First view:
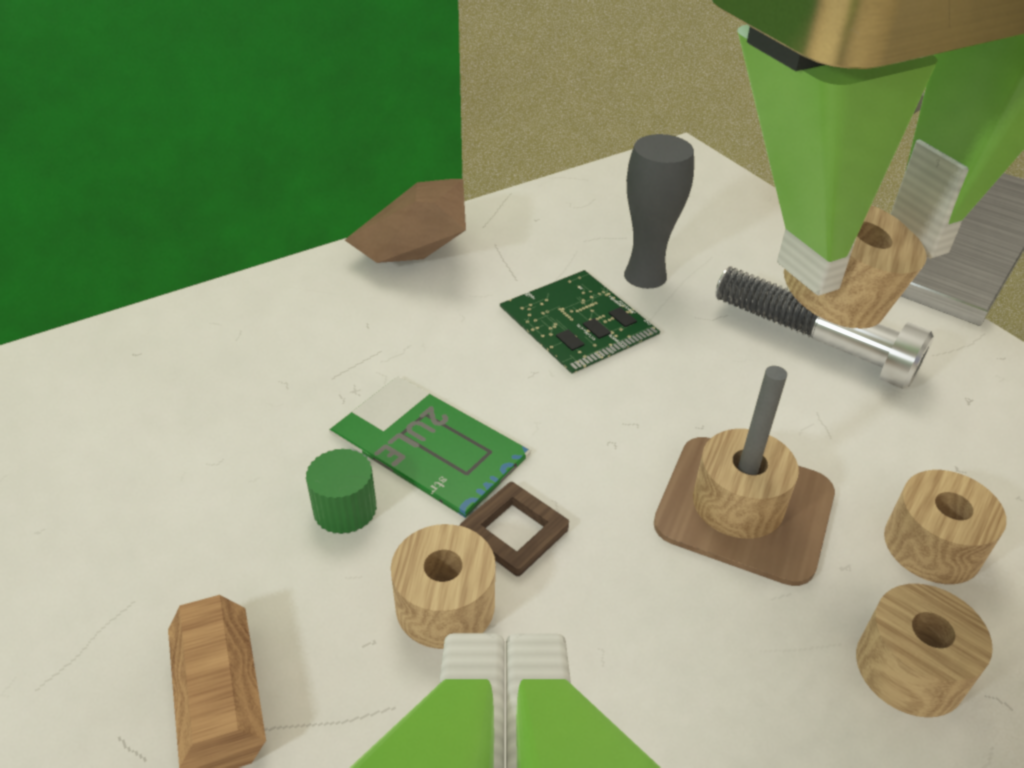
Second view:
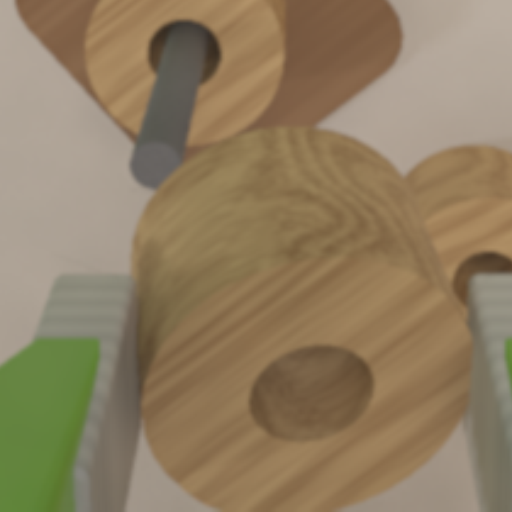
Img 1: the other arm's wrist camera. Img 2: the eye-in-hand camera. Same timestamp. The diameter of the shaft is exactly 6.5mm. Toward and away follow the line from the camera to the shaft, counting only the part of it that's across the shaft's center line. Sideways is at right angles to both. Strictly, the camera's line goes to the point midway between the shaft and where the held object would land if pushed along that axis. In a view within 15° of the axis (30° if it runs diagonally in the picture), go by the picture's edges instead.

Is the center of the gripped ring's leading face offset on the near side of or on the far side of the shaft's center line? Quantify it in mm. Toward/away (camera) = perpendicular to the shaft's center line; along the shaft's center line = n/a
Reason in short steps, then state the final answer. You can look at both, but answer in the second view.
The second view: leading end at (277, 248), shaft at (155, 166)
The first view: leading end at (833, 291), shaft at (776, 372)
Let g be the gap along the axis, d the offset away from the second view's camera, and s the offset to the right in the second view
s ≈ 15.2 mm
In the second view it looks 5.3 mm out along the axis: 0.45 g + 0.89 d - 0.1 s = 5.3
In the first view it looks 26.8 mm out along the axis: 0.77 g - 0.49 d + 0.41 s = 26.8
Solving: g = 23.9 mm, d = -4.4 mm
Final answer: Near side, 4.4 mm

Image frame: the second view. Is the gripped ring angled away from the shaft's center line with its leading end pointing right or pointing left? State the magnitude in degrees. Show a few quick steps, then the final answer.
Leading end at (277, 248)
20 mm back along its center line: (310, 388)
If it were straight, that would be at (273, 359)
The difference has a component of 42.6 px right
At about 10.93 px/mm, that's 42.6 / 10.93 = 3.9 mm
Its rear end leans asin(3.9 / 20) = 11° that way, so its leading end points left
Final answer: Left, 11°

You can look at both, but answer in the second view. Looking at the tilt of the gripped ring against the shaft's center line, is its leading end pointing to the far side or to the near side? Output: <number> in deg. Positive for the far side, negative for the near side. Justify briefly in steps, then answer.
Leading end at (277, 248)
20 mm back along its center line: (310, 388)
If it were straight, that would be at (273, 359)
The difference has a component of 26.9 px to the far side
At about 9.62 px/mm, that's 26.9 / 9.62 = 2.8 mm
Its rear end leans asin(2.8 / 20) = 8° that way, so its leading end points to the near side
Final answer: -8
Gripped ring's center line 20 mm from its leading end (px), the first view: (870, 236)
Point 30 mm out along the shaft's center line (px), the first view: (800, 291)
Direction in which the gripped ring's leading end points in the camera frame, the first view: [-0.24, 0.66, 0.71]
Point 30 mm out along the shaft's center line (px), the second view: (121, 296)
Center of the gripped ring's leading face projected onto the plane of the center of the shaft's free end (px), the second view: (281, 151)
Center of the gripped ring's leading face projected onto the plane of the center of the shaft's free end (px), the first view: (813, 354)
